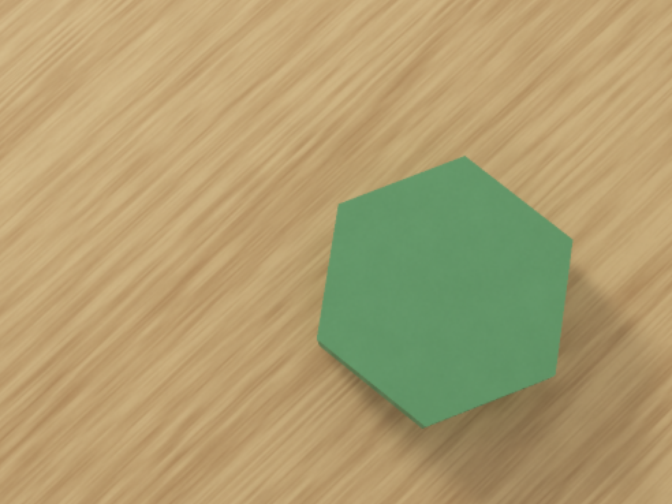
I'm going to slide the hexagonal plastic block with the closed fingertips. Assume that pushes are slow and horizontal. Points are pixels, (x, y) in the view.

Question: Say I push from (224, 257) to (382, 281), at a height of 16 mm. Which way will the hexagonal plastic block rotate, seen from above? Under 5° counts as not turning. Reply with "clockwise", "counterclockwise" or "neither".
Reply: neither
